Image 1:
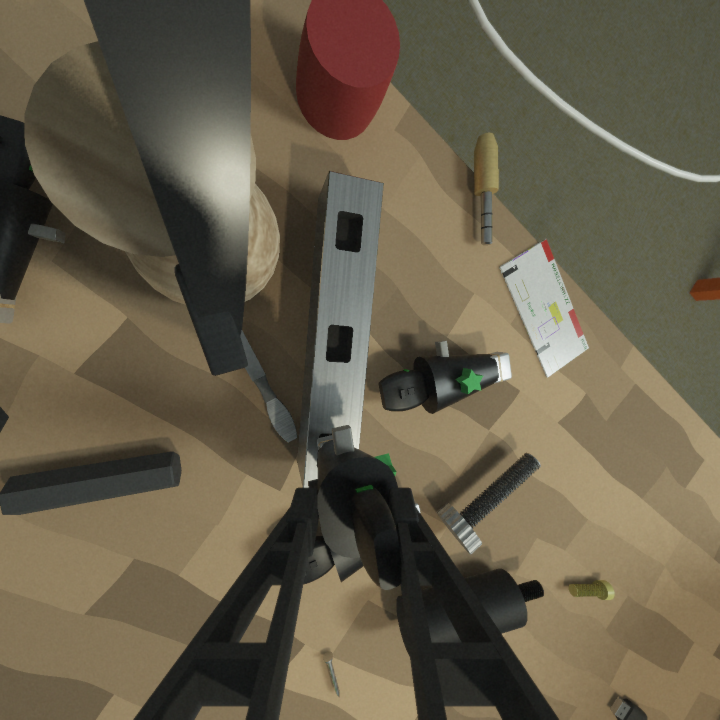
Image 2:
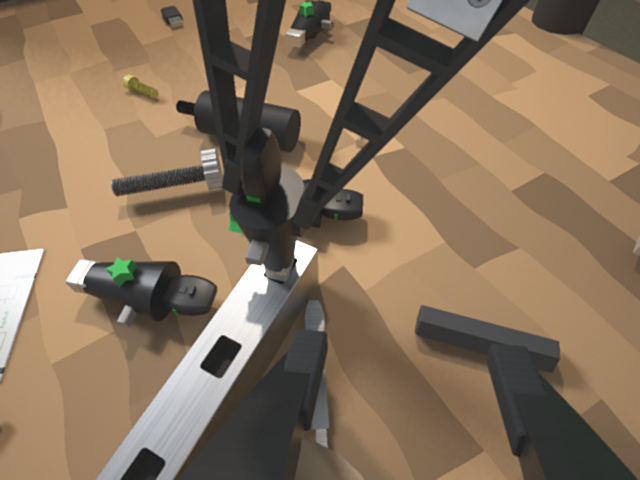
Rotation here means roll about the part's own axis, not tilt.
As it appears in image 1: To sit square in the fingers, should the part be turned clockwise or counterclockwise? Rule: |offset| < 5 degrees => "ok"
Clockwise
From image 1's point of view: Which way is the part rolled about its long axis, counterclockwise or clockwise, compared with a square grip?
Counterclockwise
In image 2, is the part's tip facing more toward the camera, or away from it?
Away
